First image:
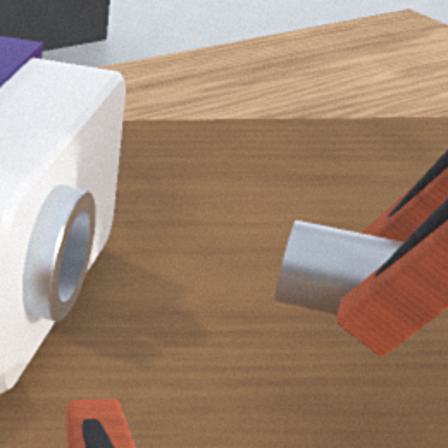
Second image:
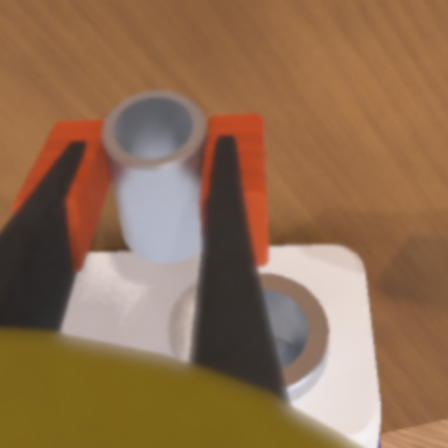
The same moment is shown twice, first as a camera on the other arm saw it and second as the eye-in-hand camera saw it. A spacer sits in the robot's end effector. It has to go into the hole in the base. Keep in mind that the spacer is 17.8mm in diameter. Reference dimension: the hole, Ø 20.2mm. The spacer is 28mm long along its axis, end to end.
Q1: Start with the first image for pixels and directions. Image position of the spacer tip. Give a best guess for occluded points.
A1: [285, 260]
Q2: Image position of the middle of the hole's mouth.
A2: [74, 256]
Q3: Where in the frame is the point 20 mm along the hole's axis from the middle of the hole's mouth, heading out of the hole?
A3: [163, 277]
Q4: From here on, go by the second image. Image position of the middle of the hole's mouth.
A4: [261, 330]
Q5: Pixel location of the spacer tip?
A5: [168, 222]
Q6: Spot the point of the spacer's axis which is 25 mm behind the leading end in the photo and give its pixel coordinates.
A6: [155, 138]
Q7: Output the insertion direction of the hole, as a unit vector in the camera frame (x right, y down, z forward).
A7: [0.06, 0.70, 0.71]
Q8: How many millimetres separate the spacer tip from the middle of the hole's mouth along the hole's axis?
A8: 42.3 mm
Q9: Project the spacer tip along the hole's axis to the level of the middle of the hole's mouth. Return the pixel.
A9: [186, 334]
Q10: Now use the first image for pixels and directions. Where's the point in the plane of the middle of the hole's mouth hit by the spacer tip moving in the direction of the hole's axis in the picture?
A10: [98, 220]
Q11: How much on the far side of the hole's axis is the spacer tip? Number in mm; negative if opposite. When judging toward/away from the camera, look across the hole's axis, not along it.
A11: 13.5
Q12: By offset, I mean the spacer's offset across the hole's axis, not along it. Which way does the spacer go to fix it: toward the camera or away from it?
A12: Toward the camera, 13.5 mm.
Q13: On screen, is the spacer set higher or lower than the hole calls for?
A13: higher
